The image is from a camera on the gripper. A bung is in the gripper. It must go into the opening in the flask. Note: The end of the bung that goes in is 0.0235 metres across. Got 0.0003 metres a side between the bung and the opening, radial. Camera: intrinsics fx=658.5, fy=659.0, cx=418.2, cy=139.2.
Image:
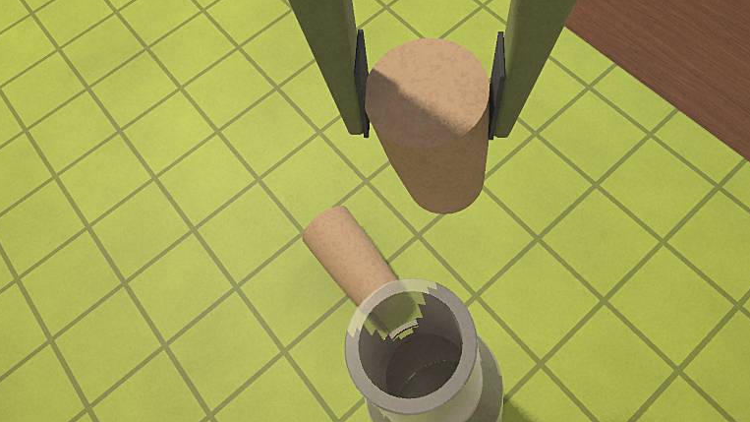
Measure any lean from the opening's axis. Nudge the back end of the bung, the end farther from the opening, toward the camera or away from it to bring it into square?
Away from it
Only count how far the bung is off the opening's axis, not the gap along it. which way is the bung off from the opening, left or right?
right
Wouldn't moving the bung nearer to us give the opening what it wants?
Yes
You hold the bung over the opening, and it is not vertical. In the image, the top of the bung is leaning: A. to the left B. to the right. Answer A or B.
A
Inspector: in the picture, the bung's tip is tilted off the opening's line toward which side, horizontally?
Right
